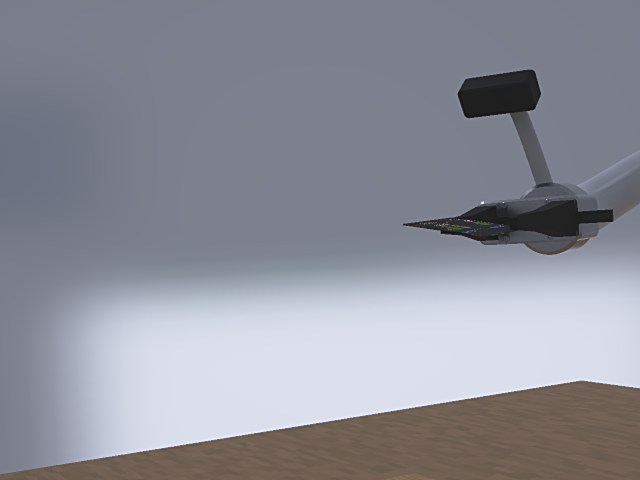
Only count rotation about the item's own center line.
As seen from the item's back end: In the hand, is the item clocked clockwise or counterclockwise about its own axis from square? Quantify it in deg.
11.1° counterclockwise
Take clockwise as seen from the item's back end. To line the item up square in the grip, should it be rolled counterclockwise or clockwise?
Clockwise
